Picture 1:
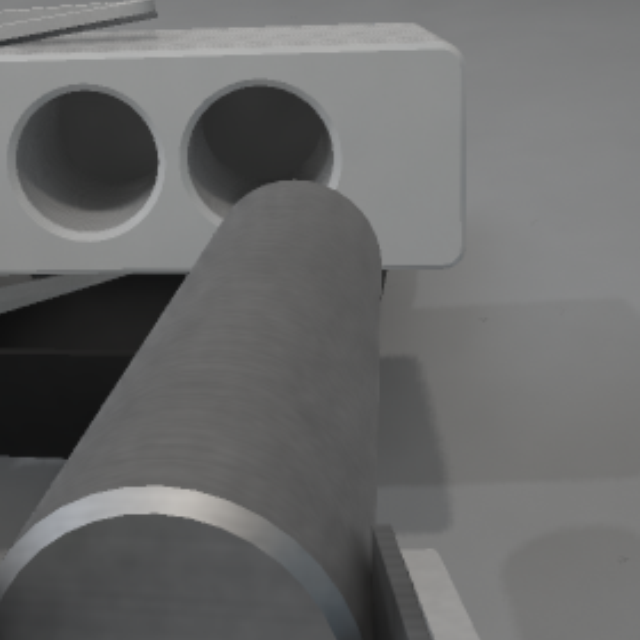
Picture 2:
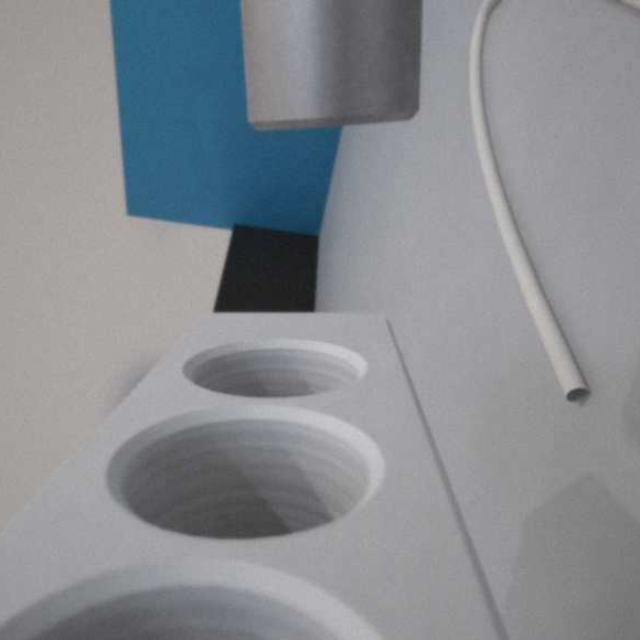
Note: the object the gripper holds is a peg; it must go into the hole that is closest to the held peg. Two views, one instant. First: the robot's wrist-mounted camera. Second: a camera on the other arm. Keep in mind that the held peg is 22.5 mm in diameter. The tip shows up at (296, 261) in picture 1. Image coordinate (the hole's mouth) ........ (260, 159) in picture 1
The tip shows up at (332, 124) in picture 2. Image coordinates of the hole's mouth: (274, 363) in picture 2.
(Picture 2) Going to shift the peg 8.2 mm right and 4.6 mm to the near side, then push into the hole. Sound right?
Not yet. That move goes the wrong way. Tilt the peg's tail end 5.3° to the far side, pivoting on its tip. Shift the peg 8.2 mm left and 4.6 mm to the near side. Then guide it straight in.
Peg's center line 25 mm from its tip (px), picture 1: (280, 314)
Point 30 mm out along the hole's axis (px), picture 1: (257, 200)
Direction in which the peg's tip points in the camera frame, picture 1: [0.18, -0.11, 0.98]
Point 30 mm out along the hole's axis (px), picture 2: (269, 142)
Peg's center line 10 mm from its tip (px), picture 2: (330, 42)
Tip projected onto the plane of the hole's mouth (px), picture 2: (330, 354)
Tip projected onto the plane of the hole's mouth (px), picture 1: (292, 207)
